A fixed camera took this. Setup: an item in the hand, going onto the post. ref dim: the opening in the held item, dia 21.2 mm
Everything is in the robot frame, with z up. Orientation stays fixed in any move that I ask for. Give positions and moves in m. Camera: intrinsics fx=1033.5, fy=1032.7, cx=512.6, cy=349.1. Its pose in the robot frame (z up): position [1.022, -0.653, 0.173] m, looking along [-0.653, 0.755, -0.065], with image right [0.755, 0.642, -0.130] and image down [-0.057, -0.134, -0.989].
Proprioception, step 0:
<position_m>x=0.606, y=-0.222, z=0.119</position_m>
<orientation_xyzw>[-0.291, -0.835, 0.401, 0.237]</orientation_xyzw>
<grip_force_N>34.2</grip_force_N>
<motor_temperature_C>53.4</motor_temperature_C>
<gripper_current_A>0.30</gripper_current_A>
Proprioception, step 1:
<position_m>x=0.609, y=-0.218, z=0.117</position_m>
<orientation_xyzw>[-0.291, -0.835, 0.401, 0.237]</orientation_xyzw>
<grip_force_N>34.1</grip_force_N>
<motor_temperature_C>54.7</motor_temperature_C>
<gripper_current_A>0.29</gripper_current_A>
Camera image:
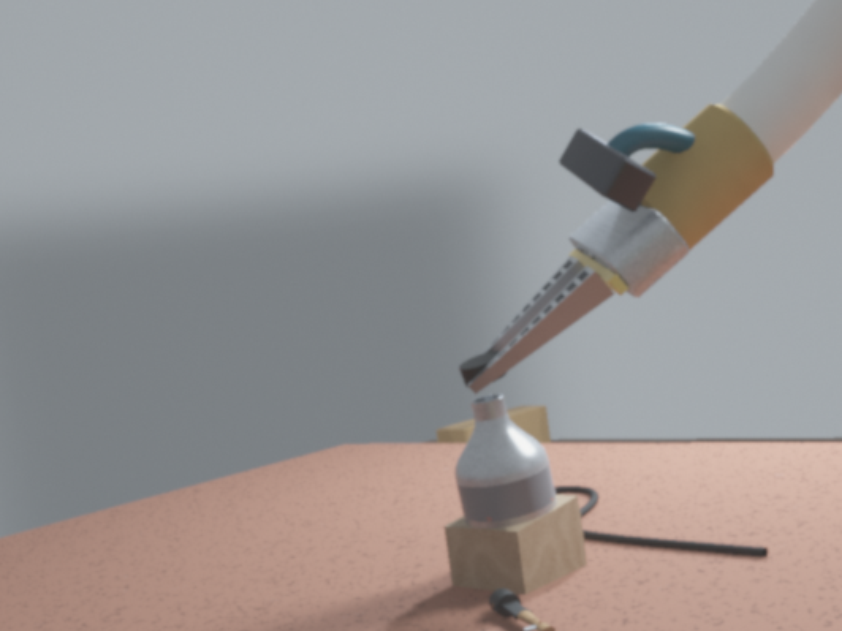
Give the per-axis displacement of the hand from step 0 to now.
x=0.003, y=0.004, z=-0.002

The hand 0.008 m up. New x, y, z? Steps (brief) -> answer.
Now at x=0.609, y=-0.218, z=0.117
Move by x=0.000, y=0.000, z=0.008
x: 0.609 + 0.000 = 0.609
y: -0.218 + 0.000 = -0.218
z: 0.117 + 0.008 = 0.125
=> x=0.609, y=-0.218, z=0.125

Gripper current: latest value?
0.29 A
